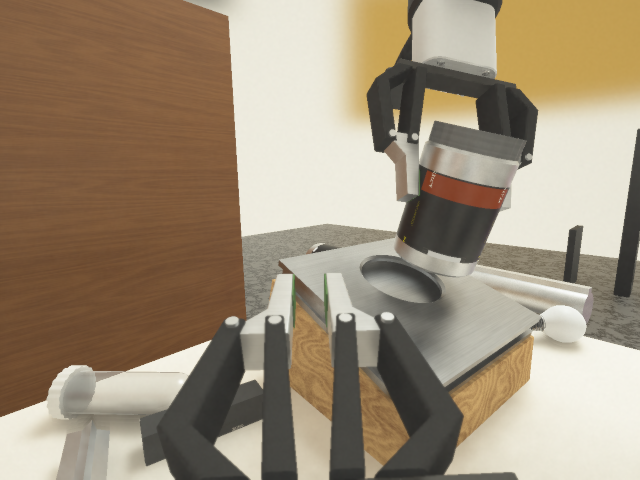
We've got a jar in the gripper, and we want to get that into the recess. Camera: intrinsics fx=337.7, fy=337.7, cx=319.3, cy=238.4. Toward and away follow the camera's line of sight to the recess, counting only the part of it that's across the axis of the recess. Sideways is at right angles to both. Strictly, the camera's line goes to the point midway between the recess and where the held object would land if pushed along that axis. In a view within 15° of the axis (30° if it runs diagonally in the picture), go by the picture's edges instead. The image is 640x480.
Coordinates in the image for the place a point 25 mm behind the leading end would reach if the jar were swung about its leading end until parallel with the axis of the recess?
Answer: (443, 226)
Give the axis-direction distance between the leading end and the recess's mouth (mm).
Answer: 17
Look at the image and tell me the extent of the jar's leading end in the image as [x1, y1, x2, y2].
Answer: [395, 241, 469, 277]
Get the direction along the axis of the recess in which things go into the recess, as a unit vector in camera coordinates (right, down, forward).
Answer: [-0.18, 0.89, 0.42]
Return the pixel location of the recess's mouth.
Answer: (402, 276)
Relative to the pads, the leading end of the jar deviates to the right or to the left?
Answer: Left
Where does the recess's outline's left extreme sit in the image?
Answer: (363, 262)
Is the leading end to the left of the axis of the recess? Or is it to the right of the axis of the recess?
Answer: Right
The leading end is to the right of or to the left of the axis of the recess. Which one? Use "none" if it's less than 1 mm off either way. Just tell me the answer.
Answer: Right
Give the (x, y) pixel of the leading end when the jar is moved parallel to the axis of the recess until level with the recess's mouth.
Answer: (423, 278)
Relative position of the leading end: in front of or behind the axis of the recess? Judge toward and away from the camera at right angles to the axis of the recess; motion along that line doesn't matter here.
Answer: Behind
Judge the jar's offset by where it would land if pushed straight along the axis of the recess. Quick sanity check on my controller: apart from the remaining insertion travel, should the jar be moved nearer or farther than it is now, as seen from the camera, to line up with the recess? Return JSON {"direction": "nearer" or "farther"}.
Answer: {"direction": "nearer"}
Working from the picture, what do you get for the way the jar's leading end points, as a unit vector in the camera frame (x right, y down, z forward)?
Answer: [-0.20, 0.90, 0.38]
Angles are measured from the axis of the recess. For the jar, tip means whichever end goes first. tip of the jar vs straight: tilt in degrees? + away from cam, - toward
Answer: -2°
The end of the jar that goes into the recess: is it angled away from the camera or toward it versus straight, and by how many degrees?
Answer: Toward the camera, 2°
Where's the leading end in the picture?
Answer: (431, 257)
